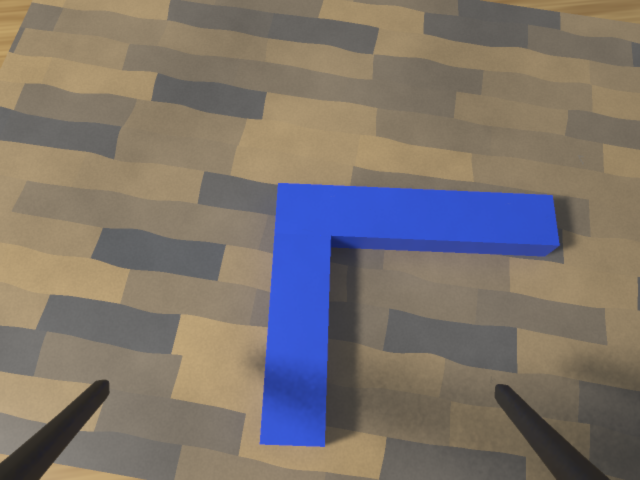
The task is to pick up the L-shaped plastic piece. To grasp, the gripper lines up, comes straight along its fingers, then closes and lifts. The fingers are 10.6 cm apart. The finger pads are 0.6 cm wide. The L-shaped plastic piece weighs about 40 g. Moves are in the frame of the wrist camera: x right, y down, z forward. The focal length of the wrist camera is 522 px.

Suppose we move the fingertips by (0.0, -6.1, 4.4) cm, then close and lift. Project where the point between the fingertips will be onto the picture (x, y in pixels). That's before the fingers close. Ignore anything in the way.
(307, 185)

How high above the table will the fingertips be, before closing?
2.0 cm

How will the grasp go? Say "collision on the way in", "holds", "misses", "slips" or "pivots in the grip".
misses
